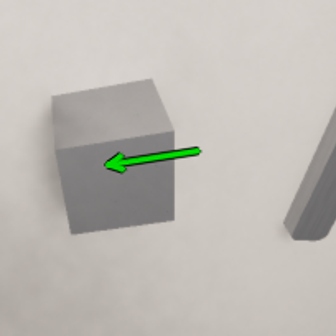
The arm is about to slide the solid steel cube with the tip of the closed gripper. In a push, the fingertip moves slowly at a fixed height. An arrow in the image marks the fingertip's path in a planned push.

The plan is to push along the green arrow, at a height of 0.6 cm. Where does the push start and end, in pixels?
From [197, 151] to [108, 164]

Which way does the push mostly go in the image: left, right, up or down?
left

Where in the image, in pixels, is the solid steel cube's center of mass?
[111, 156]

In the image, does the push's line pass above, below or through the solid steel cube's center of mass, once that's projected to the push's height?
Below it

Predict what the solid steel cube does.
It slides, and turns clockwise by about 45° (seen from above).
